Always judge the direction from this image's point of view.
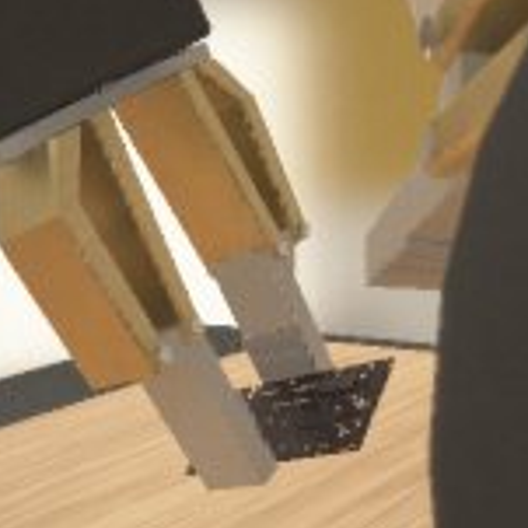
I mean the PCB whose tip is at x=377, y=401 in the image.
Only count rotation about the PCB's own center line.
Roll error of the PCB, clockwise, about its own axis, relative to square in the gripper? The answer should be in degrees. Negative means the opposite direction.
-13
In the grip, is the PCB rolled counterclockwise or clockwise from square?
counterclockwise
